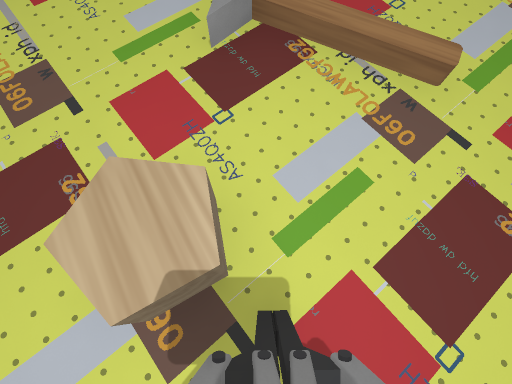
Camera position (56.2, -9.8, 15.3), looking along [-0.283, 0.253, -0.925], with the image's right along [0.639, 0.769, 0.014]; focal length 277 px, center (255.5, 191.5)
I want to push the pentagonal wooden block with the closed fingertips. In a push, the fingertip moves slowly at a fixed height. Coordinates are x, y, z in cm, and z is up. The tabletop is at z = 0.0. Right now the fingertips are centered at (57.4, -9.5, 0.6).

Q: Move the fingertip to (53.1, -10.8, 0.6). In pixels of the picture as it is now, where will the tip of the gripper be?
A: (199, 268)

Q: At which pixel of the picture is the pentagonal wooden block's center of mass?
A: (154, 237)

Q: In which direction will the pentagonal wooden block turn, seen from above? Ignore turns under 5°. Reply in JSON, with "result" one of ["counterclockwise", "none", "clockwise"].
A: {"result": "none"}
